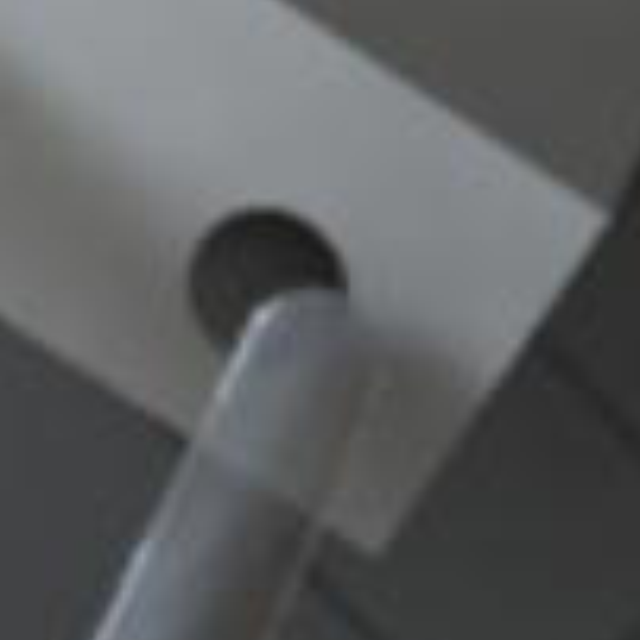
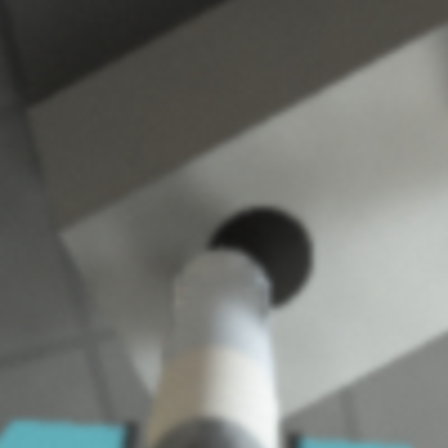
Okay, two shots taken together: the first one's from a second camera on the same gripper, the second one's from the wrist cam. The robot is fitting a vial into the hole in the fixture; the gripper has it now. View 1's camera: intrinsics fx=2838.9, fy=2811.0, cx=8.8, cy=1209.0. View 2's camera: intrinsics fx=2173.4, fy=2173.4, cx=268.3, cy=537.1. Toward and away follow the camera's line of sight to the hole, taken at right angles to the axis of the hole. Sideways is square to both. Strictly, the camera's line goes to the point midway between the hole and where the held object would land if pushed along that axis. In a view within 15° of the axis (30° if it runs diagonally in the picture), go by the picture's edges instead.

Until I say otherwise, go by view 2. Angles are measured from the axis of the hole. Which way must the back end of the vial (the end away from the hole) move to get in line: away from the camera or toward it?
Away from the camera
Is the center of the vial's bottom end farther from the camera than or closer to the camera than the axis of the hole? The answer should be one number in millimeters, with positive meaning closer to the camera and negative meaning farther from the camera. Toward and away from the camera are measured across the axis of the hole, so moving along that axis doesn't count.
-0.4
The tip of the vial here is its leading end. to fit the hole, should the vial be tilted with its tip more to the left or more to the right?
left
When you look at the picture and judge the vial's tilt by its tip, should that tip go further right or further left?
The tip should go further left.
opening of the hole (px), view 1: [267, 289]
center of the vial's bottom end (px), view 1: [319, 347]
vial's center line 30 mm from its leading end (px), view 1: [208, 589]
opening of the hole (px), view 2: [260, 259]
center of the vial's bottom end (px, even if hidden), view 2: [221, 295]
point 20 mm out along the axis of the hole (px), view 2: [290, 317]
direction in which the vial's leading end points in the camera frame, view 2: [-0.01, -0.30, 0.95]
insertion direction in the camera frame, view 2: [-0.16, -0.41, 0.90]
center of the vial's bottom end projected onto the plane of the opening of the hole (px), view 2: [216, 284]
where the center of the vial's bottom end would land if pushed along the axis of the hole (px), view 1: [331, 328]
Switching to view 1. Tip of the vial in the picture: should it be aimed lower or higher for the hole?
lower
